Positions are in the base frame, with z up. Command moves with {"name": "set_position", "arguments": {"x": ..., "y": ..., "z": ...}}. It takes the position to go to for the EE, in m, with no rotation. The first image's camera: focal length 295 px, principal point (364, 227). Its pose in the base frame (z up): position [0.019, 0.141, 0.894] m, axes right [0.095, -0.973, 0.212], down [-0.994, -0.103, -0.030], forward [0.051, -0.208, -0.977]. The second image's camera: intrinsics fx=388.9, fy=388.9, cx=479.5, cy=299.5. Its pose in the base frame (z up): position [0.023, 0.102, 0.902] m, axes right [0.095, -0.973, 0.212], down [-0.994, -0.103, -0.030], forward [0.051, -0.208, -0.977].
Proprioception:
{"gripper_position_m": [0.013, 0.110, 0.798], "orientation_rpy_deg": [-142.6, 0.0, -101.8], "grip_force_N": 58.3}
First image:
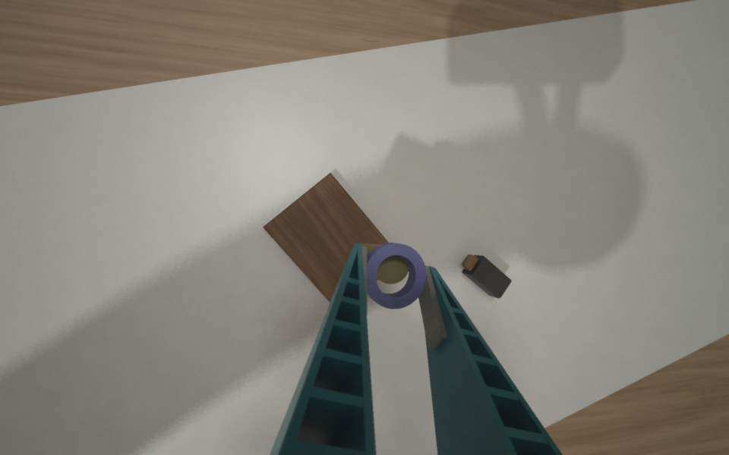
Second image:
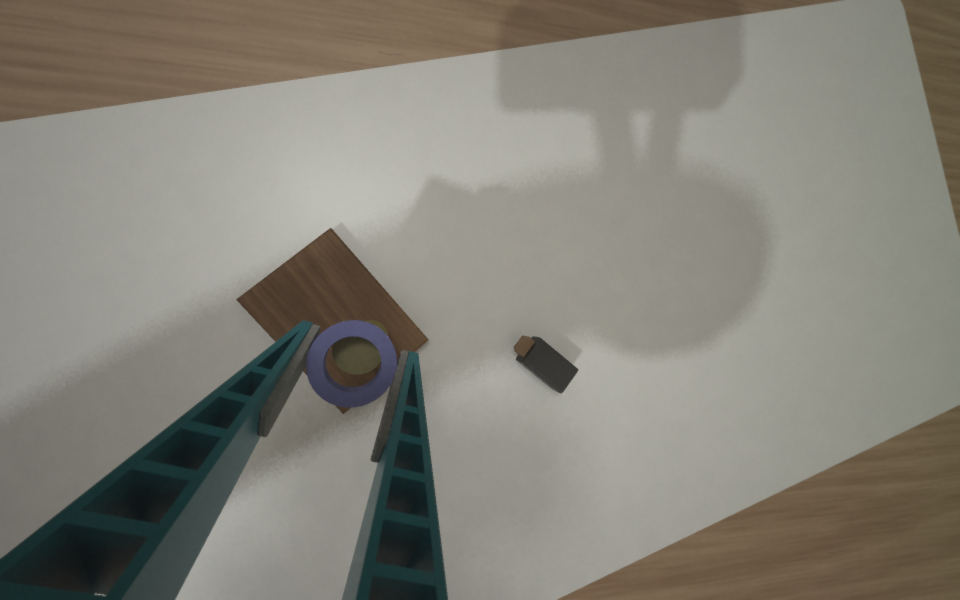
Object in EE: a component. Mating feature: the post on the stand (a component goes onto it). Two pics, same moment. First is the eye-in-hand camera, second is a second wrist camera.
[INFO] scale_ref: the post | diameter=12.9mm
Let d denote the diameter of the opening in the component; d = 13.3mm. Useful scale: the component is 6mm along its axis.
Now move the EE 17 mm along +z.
{"name": "set_position", "arguments": {"x": 0.013, "y": 0.110, "z": 0.815}}
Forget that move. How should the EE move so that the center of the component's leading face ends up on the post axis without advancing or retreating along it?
{"name": "set_position", "arguments": {"x": 0.016, "y": 0.109, "z": 0.798}}
